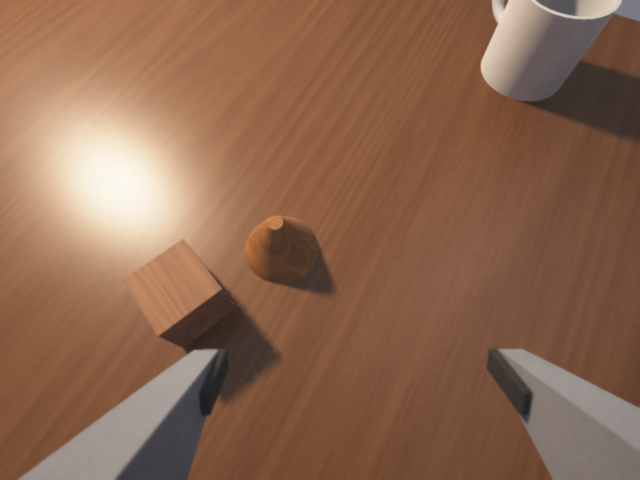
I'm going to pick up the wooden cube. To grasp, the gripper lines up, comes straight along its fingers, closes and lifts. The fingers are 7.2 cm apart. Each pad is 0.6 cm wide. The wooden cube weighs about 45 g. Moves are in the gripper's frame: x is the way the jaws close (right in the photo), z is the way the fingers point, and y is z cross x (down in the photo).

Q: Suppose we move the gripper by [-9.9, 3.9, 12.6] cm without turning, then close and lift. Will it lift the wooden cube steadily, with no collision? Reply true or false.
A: true
